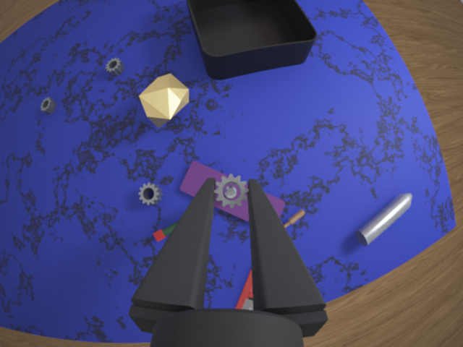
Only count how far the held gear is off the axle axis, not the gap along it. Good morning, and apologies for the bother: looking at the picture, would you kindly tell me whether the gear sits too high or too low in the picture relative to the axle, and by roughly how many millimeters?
Too low, by 1.4 mm
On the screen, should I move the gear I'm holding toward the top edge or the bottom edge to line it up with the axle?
top
